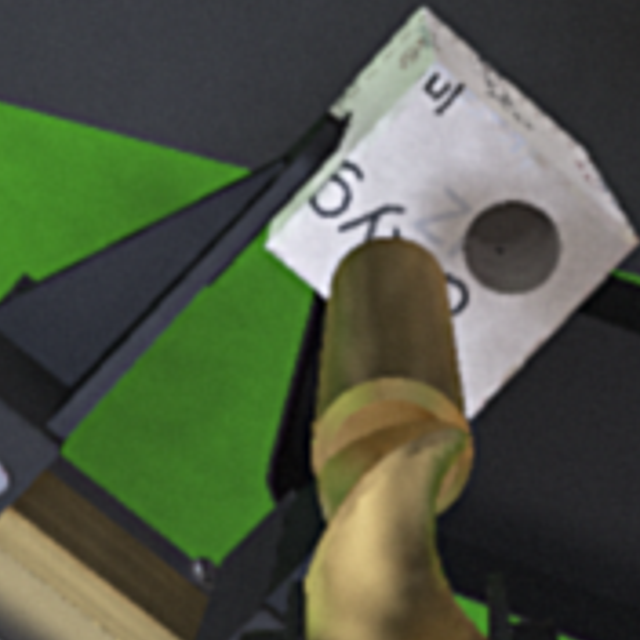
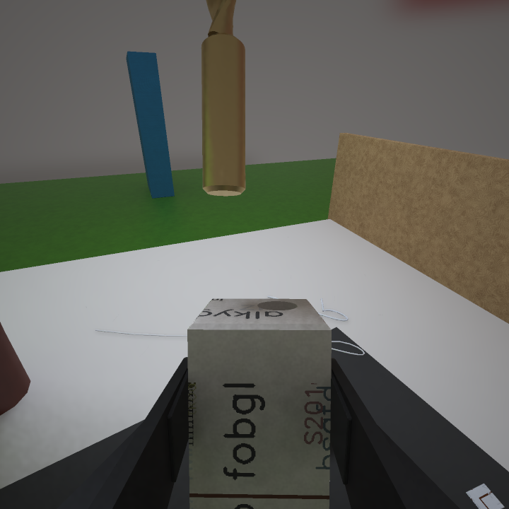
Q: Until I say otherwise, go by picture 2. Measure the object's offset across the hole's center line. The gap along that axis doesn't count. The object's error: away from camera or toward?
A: Toward the camera.

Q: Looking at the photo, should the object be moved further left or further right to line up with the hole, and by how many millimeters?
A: Further right, 14.1 mm

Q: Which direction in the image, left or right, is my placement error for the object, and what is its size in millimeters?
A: Left, 14.1 mm

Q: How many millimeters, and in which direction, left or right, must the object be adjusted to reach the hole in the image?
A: 14.1 mm, right
